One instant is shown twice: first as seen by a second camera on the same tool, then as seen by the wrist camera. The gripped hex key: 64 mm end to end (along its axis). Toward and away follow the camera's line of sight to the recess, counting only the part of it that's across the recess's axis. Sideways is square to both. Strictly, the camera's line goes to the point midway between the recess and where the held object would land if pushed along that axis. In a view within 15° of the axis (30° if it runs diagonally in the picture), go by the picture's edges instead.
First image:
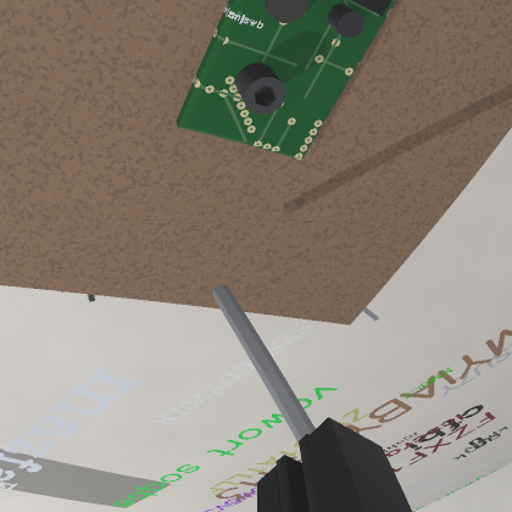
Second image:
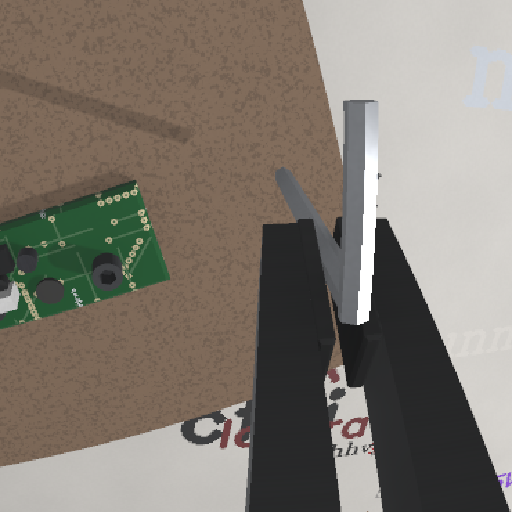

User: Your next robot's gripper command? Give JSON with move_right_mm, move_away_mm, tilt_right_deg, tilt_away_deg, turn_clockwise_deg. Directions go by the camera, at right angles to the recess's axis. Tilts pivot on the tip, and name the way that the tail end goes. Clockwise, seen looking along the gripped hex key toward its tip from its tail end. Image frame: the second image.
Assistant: {"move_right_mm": -42.0, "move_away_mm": 7.6, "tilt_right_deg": 7, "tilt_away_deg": 9, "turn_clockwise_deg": -15}
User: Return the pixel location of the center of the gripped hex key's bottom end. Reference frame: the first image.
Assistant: (219, 290)
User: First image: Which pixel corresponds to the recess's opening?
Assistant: (265, 96)
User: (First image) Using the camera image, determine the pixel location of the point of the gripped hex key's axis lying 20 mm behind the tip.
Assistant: (263, 362)
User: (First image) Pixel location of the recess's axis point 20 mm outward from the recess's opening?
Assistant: (312, 170)
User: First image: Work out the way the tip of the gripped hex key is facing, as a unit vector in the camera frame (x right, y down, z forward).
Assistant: [-0.34, -0.71, 0.62]
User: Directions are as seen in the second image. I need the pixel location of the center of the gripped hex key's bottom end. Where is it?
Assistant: (282, 175)
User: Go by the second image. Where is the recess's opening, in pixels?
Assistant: (107, 277)
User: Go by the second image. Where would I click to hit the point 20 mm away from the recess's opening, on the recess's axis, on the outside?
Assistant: (110, 328)
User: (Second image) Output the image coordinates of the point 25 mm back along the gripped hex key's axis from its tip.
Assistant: (301, 208)
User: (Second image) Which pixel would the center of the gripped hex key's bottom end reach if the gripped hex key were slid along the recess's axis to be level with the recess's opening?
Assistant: (280, 173)
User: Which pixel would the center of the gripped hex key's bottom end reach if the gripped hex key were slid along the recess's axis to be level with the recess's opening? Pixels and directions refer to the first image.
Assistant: (218, 285)
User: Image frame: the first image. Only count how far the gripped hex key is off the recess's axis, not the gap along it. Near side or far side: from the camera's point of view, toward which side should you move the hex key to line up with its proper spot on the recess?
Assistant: Near side
